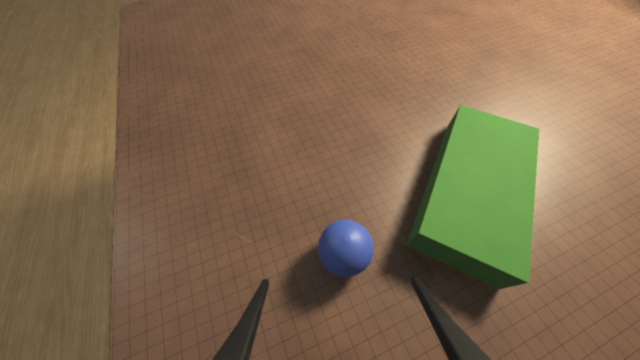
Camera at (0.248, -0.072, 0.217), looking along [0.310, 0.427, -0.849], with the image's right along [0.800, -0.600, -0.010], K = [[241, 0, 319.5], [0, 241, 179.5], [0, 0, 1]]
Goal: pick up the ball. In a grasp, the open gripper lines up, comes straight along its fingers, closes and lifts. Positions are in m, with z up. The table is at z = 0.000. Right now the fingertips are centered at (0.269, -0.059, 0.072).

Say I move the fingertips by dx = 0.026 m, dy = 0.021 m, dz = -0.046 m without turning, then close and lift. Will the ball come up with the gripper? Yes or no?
Yes
